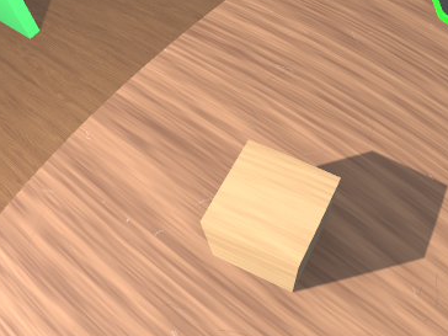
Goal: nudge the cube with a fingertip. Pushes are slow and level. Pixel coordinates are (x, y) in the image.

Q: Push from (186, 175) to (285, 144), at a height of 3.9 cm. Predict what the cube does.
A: It slides, and turns clockwise by about 40° (seen from above).
